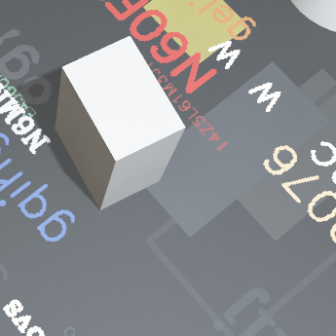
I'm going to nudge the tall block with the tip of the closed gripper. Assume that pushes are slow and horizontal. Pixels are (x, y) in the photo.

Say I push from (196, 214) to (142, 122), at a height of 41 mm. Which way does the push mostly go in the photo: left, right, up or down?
up

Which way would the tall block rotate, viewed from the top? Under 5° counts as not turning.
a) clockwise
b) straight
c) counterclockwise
c
